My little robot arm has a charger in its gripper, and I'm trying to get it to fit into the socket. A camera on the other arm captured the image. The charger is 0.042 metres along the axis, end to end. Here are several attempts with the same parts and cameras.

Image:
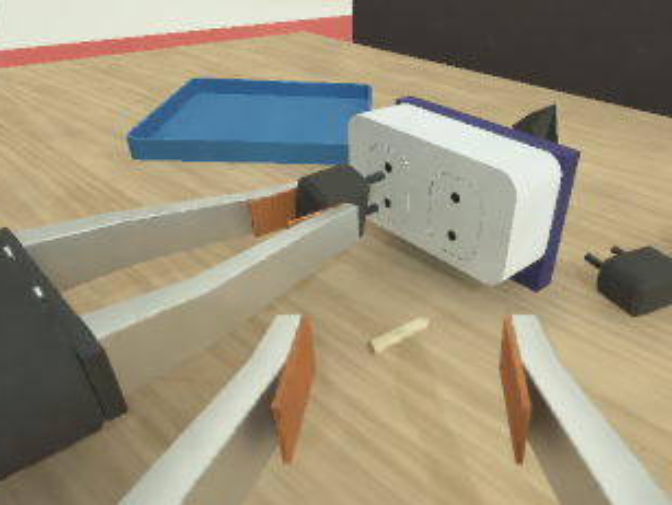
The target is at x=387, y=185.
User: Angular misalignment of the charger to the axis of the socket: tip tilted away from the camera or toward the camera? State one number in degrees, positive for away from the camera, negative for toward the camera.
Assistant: -1
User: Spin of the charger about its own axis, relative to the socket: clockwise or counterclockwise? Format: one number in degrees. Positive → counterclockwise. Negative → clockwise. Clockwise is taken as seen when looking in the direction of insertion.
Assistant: -14
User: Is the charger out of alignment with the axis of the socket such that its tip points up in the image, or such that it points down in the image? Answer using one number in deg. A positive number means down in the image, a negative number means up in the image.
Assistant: -2
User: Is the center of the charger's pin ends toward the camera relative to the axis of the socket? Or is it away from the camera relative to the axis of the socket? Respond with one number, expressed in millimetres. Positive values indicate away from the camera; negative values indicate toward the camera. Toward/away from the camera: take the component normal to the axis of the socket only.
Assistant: -1
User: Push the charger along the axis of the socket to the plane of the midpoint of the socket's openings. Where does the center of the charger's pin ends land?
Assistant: x=390, y=187
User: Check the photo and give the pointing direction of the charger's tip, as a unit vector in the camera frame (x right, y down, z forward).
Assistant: [0.70, -0.40, 0.60]

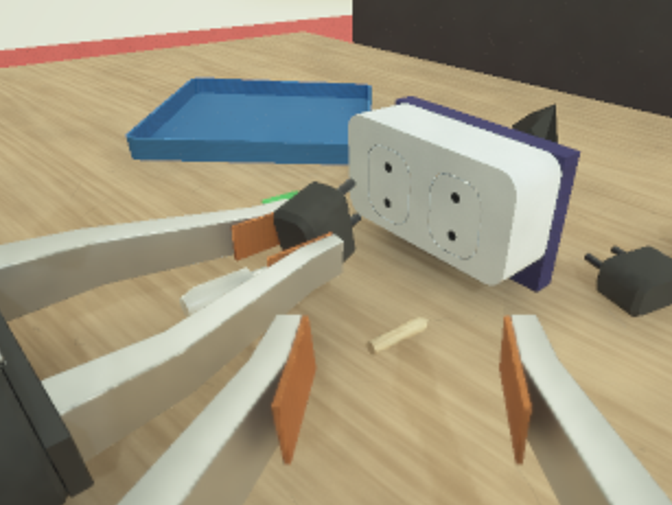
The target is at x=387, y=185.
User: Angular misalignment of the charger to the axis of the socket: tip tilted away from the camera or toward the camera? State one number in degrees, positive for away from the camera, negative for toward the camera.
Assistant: +6
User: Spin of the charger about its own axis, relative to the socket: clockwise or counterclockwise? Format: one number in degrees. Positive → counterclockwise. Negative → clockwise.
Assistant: -1
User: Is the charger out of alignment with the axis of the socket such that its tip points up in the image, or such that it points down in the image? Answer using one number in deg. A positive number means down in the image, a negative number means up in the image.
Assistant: -16
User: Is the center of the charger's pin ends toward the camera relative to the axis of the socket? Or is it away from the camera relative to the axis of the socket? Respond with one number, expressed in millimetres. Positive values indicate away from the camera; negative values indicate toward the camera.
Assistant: -3
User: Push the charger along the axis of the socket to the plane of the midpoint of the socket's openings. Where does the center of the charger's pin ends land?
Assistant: x=391, y=186
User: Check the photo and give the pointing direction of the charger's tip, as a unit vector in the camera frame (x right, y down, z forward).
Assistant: [0.50, -0.61, 0.62]

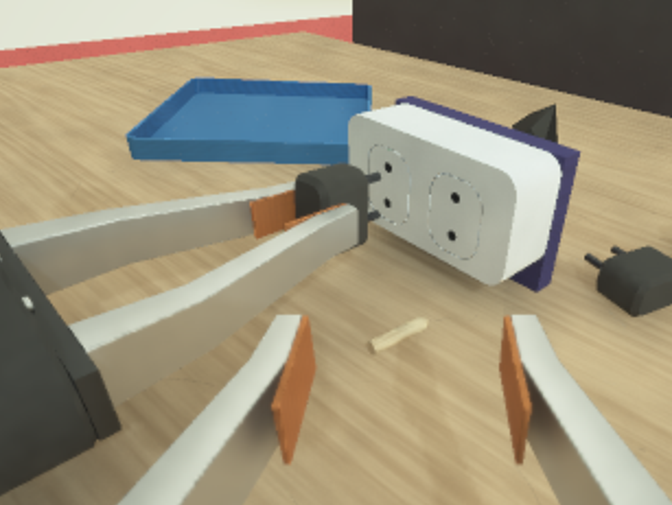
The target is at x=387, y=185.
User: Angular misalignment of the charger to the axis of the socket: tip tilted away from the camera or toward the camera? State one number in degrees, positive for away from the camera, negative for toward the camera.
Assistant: +6
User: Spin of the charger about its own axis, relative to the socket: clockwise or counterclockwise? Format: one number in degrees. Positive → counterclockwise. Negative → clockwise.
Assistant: +2
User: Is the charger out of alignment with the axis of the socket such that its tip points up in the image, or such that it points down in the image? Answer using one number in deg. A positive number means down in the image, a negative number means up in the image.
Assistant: +1
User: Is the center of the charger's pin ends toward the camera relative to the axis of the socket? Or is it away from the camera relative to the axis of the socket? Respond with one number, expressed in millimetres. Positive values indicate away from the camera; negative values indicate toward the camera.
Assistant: -5
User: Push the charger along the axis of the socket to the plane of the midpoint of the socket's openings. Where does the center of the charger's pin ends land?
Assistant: x=395, y=189
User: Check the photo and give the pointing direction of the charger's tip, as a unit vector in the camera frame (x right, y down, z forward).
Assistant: [0.63, -0.35, 0.69]

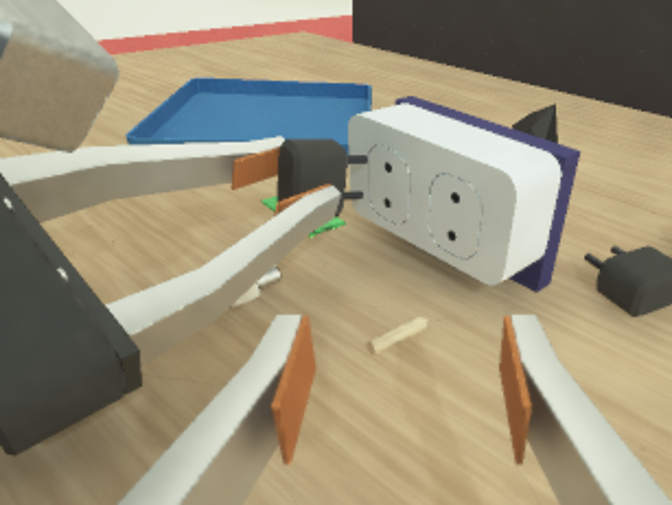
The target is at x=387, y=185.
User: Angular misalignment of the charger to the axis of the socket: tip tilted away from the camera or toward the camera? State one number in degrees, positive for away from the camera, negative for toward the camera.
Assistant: -5
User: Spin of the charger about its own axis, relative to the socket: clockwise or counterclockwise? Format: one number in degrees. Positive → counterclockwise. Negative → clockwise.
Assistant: 0
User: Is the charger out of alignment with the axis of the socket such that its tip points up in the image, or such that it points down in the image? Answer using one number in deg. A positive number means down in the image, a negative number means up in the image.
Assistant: +13
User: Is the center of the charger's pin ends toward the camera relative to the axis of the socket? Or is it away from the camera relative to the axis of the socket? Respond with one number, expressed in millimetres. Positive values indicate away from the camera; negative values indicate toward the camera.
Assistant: +14
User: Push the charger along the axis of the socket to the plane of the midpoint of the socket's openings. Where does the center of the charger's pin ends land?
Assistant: x=367, y=176
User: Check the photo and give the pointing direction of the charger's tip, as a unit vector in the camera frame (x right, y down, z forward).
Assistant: [0.79, -0.16, 0.59]

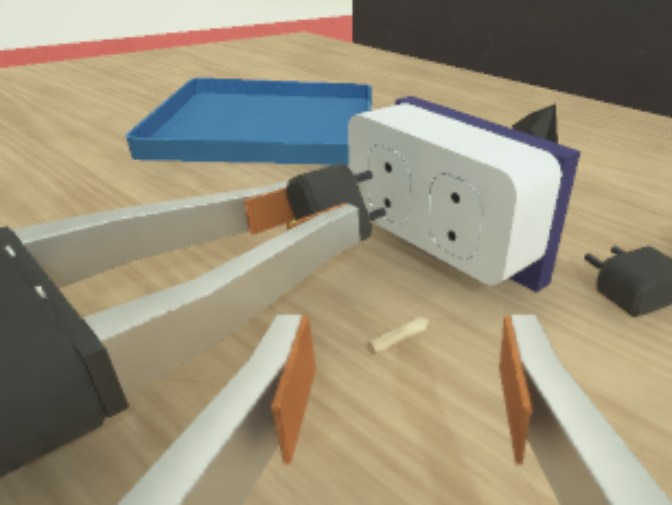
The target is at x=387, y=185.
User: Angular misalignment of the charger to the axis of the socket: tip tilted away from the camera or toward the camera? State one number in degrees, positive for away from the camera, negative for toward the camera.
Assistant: 0
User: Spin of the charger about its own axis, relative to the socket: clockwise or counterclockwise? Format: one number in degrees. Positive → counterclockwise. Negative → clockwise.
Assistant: +32
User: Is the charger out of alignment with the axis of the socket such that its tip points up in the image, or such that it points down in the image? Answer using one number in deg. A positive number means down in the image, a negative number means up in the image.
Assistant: 0
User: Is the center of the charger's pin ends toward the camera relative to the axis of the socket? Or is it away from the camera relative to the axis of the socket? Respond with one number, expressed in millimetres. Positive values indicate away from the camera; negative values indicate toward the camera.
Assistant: +2
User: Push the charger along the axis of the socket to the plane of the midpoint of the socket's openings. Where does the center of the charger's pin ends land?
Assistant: x=386, y=189
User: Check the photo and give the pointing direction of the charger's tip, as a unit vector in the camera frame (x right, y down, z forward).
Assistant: [0.69, -0.37, 0.62]
